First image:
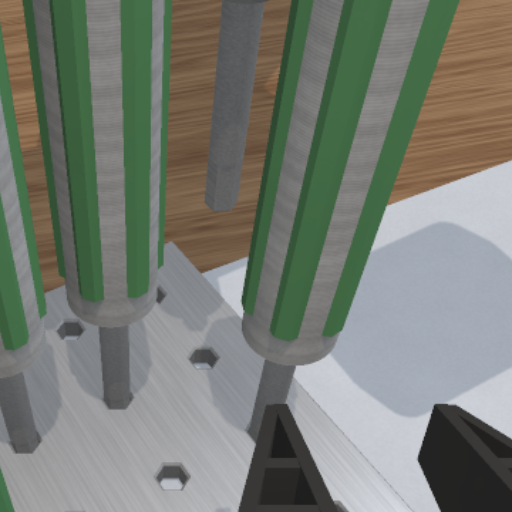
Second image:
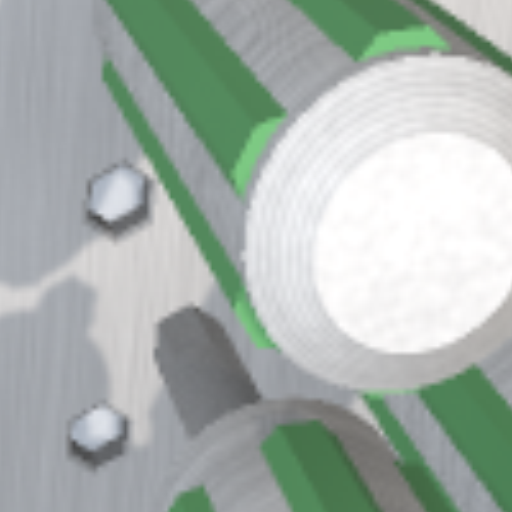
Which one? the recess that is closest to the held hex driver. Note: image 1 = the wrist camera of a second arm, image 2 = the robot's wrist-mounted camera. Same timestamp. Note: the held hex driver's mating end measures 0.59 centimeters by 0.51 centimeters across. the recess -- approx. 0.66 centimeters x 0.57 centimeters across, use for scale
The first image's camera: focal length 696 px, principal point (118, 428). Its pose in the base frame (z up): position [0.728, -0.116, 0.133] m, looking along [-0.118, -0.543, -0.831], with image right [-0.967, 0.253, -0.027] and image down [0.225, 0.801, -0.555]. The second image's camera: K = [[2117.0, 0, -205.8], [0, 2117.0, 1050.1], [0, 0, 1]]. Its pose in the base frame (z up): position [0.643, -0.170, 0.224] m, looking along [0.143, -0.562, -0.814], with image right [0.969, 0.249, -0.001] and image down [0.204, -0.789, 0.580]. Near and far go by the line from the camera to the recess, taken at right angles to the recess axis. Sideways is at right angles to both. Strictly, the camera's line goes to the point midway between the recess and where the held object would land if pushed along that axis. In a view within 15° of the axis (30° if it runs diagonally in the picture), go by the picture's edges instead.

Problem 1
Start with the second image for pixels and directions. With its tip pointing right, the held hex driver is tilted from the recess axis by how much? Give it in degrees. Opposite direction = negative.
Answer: -0.1
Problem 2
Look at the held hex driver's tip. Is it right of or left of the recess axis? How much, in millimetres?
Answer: 0.0 mm
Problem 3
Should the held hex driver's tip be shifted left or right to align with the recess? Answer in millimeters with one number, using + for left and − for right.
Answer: 0.0
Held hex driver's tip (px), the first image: (220, 203)
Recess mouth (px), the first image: (203, 357)
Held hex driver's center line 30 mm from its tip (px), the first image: (239, 33)
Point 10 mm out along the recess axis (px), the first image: (206, 328)
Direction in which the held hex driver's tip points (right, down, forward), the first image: [0.03, 0.55, 0.83]
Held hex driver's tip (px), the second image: (186, 339)
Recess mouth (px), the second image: (120, 202)
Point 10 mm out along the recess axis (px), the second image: (133, 229)
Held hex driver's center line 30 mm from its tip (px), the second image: (251, 471)
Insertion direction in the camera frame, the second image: [0.00, -0.58, 0.81]
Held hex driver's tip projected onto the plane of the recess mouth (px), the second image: (120, 203)
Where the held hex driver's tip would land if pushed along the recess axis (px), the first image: (203, 357)
